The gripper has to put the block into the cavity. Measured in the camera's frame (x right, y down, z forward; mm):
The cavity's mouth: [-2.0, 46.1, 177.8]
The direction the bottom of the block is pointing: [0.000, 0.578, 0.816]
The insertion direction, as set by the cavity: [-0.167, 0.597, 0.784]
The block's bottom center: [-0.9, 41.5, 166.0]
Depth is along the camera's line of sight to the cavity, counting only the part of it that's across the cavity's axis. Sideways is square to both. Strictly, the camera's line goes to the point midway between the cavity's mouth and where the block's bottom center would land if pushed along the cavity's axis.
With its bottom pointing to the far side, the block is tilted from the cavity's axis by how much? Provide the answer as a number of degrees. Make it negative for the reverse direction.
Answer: 5
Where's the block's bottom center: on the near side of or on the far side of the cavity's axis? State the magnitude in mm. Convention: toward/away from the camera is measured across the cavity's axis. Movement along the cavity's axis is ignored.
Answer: 4 mm to the near side
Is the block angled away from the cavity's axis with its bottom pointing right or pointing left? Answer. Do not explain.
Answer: Right
